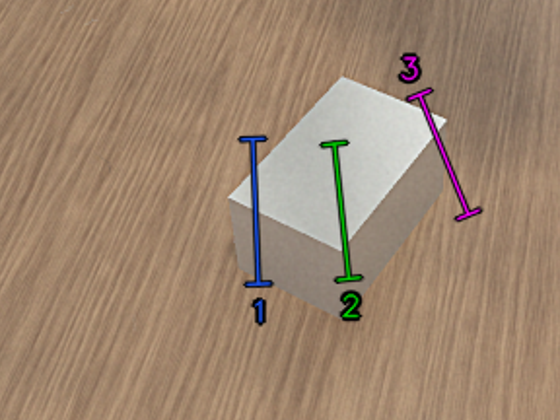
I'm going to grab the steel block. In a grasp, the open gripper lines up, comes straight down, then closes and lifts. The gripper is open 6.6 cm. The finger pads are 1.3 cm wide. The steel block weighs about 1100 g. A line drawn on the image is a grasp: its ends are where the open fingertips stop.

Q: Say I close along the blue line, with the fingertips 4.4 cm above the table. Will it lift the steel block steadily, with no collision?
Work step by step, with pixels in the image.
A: Open fingertips: (252, 139) and (258, 284)
Way in: clear.
Between the pads: nothing. They close 0.4 cm short of it.
Answer: No
